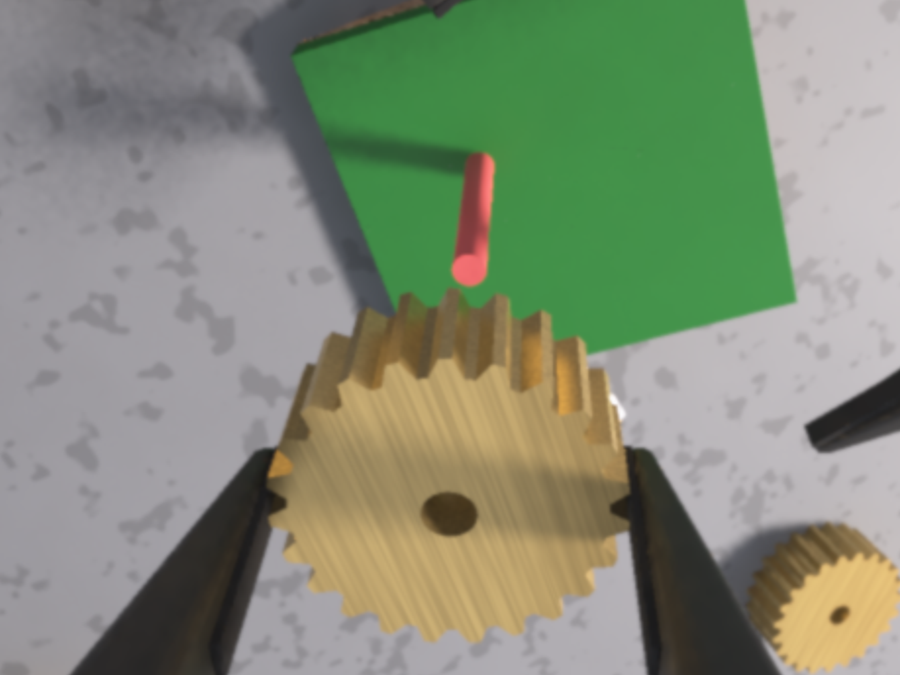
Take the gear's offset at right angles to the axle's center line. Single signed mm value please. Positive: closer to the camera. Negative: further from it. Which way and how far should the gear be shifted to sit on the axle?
3.2
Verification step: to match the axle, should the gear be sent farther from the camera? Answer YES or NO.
NO
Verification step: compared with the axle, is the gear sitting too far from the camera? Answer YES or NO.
YES
